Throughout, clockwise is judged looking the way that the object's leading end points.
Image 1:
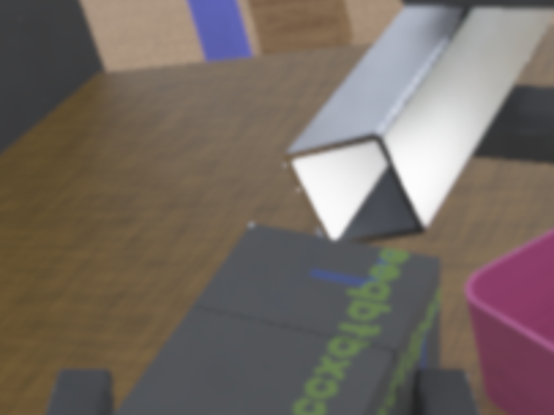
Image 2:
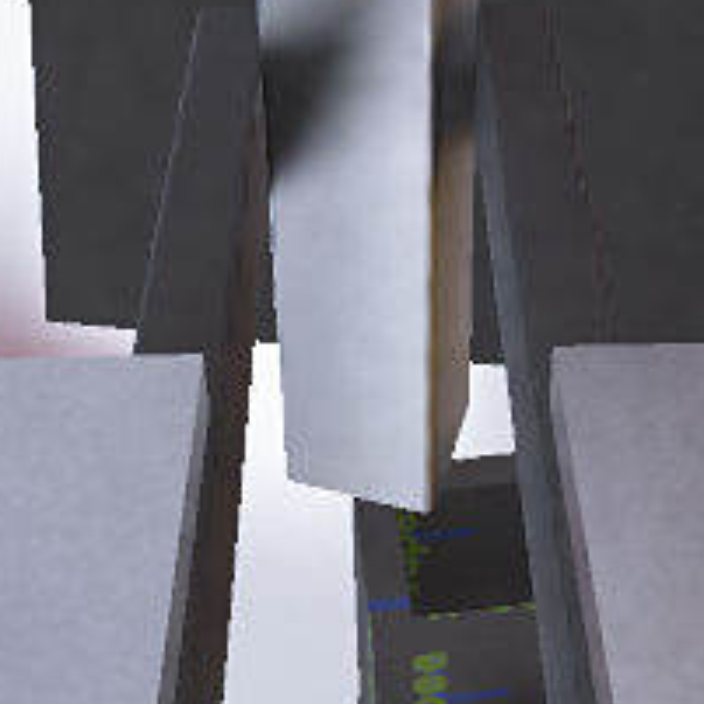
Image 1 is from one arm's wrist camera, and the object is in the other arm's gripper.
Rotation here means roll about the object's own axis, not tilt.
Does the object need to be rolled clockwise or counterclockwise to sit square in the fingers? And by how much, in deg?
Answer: counterclockwise, 18 degrees
